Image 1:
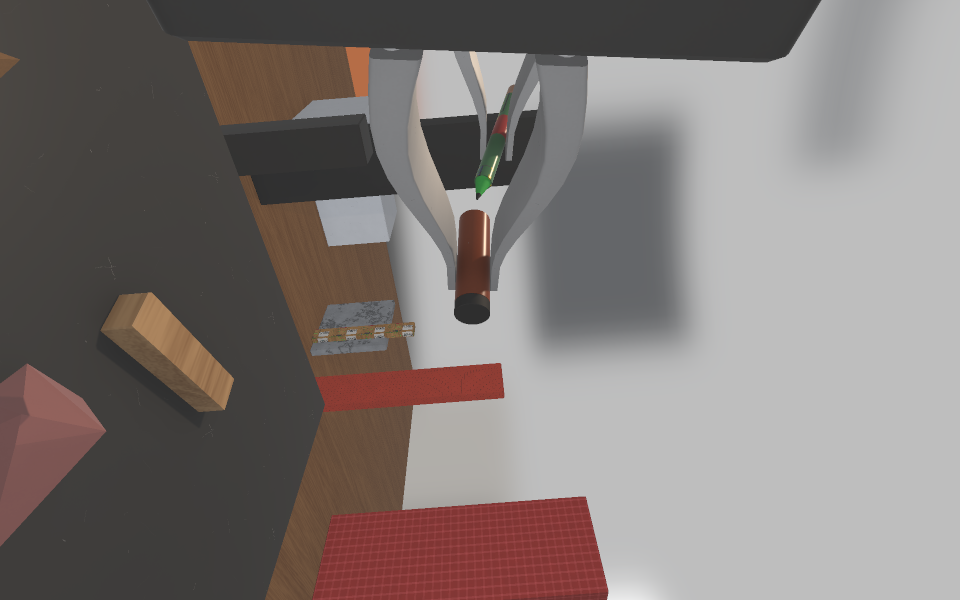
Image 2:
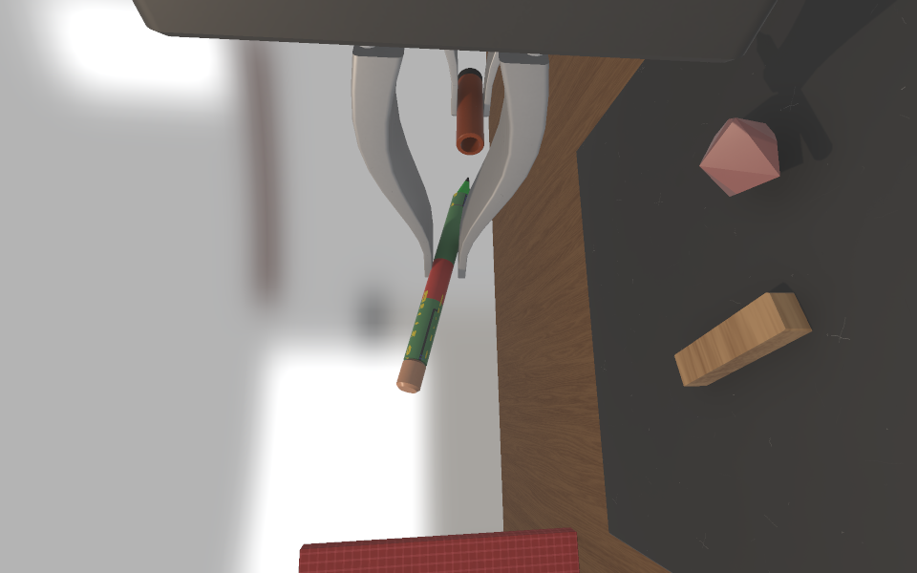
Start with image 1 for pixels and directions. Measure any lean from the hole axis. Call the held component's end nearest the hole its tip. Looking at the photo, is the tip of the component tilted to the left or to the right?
To the left.
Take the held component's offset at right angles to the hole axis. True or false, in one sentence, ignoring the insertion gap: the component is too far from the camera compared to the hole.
True, it is too far from the camera.
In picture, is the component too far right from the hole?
Yes
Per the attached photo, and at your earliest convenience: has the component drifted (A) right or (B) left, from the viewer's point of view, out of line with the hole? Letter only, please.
A
